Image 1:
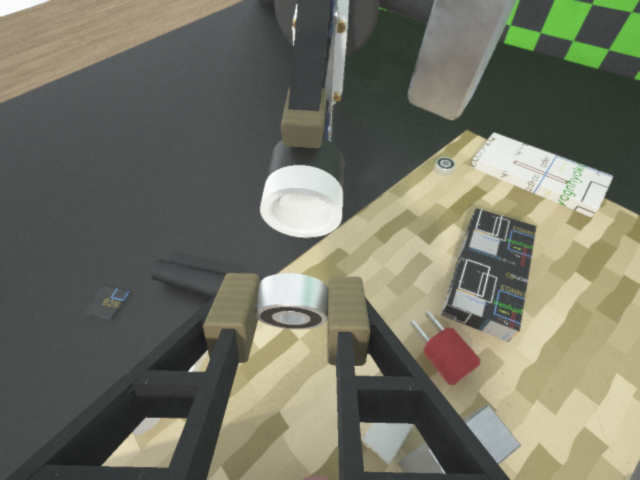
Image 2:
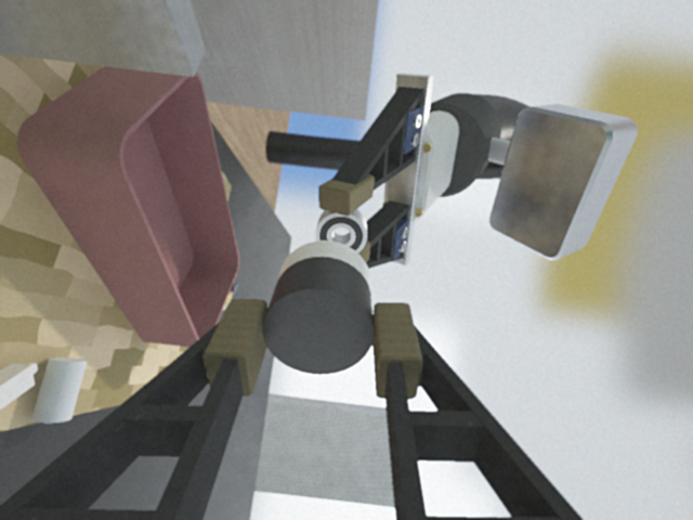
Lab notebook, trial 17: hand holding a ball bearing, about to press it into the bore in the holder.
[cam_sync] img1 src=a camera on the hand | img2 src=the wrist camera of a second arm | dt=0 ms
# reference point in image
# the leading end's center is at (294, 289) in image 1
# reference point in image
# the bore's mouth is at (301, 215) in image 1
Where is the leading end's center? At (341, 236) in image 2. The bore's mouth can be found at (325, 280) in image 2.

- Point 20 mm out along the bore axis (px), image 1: (293, 269)
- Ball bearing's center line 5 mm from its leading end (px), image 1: (292, 306)
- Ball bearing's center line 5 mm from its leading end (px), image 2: (341, 230)
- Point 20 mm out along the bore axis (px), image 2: (329, 249)
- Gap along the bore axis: 28.0 mm
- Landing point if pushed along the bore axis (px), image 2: (338, 277)
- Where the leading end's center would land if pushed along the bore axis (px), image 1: (304, 208)
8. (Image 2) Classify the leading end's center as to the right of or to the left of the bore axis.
Right
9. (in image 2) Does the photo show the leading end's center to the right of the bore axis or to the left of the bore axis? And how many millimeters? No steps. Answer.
3.7 mm right
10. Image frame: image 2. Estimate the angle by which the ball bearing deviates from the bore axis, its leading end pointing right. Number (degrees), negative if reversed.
0
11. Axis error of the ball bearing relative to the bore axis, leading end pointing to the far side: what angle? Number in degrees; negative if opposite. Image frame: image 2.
2
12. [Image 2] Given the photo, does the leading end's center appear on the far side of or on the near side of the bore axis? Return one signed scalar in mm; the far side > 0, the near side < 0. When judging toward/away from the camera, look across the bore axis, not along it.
-1.5
